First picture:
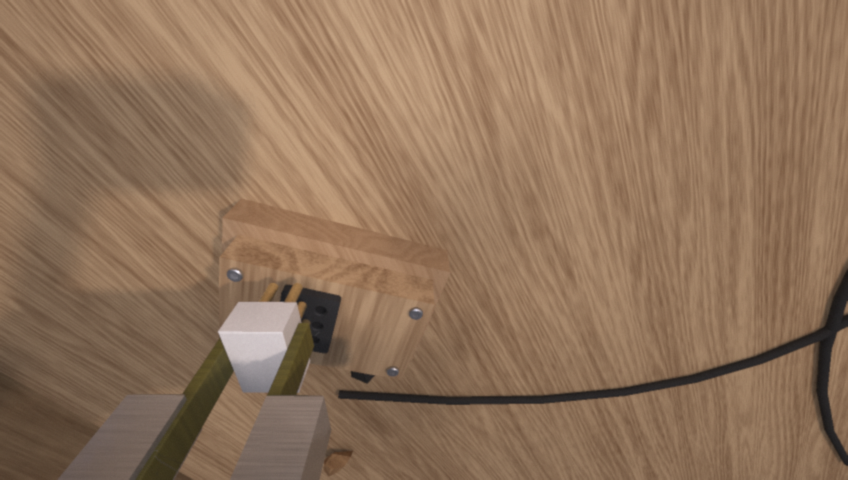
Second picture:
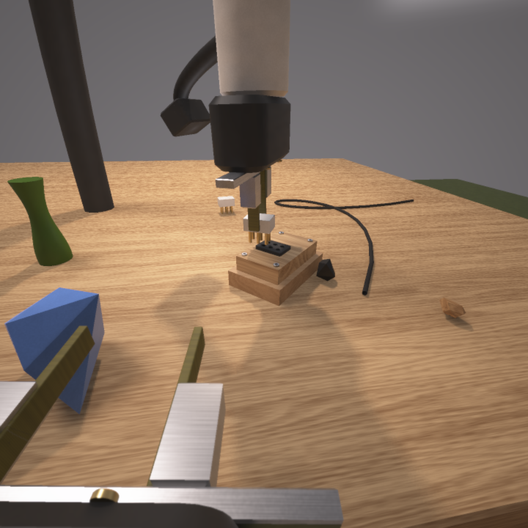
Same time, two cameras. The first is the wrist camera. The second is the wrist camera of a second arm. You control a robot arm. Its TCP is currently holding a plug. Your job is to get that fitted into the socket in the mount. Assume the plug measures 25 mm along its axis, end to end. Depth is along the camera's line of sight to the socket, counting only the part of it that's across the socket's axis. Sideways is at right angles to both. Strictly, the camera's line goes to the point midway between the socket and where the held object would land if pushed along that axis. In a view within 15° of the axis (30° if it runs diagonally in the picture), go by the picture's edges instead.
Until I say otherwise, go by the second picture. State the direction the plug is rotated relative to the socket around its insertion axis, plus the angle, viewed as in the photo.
counterclockwise, 17°
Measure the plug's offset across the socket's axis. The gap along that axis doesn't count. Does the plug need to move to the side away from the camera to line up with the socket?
No
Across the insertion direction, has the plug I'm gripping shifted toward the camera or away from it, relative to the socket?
It has shifted away from the camera.
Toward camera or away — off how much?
1.4 mm away from the camera.
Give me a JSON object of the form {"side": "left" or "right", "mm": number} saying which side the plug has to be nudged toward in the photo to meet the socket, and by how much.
{"side": "right", "mm": 12.8}
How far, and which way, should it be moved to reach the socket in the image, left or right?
12.8 mm right
